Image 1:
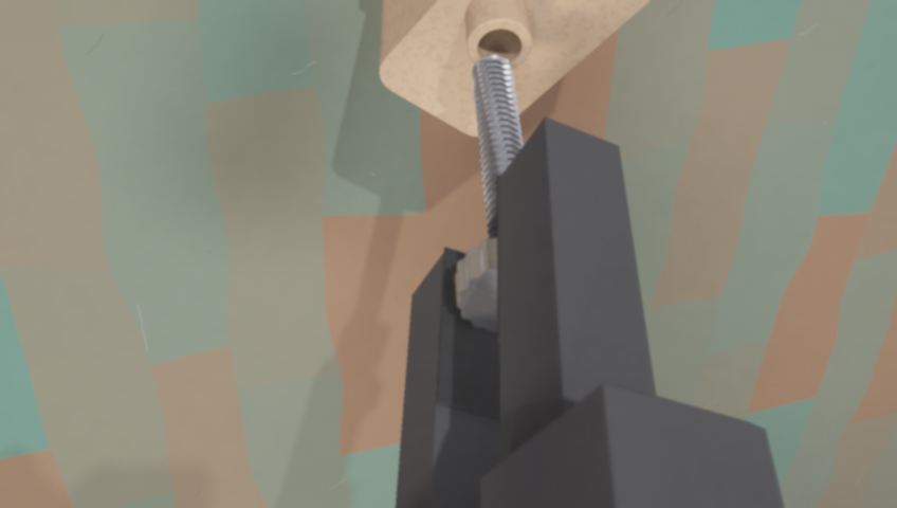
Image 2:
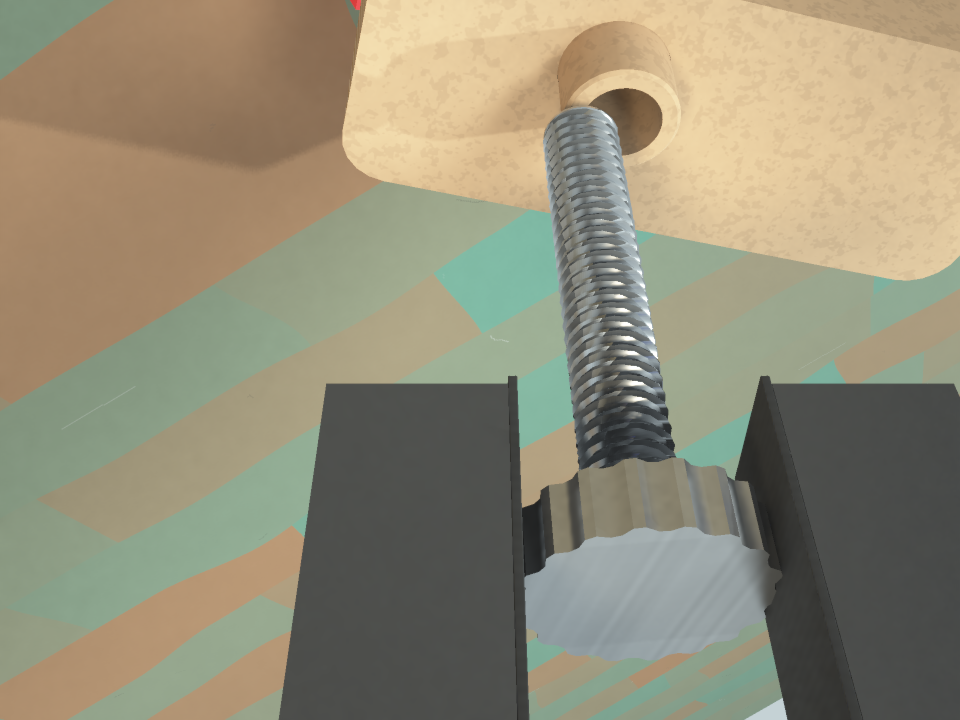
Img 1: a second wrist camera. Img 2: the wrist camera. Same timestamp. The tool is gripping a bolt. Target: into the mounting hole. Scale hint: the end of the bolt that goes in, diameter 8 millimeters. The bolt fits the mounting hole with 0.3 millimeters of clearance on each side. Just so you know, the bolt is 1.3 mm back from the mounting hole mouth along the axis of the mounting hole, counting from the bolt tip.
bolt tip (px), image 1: (491, 69)
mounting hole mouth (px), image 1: (499, 47)
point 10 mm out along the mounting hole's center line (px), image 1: (503, 82)
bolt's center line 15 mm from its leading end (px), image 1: (498, 122)
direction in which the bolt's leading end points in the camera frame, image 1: [-0.05, -0.78, 0.62]
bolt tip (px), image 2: (579, 134)
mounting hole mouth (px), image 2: (621, 122)
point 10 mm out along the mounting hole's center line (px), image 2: (630, 182)
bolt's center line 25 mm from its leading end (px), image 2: (604, 304)
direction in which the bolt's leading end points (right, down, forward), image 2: [-0.03, -0.74, 0.67]
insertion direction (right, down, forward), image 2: [0.00, -0.74, 0.68]
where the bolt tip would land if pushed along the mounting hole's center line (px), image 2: (578, 127)
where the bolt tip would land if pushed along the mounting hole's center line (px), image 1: (491, 65)

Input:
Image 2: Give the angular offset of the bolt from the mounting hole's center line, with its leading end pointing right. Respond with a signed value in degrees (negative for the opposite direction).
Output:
-1

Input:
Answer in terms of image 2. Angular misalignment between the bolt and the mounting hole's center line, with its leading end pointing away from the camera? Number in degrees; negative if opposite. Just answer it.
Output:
-1

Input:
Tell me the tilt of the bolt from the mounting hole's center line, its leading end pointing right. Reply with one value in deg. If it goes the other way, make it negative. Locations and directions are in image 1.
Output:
-1

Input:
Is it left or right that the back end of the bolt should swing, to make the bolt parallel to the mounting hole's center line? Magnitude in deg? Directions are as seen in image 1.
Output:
1 deg left

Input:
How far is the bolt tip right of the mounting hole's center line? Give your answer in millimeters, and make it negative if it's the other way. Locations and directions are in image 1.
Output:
-2

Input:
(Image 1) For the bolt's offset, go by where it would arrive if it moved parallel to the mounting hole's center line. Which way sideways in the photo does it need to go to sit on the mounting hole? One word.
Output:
right
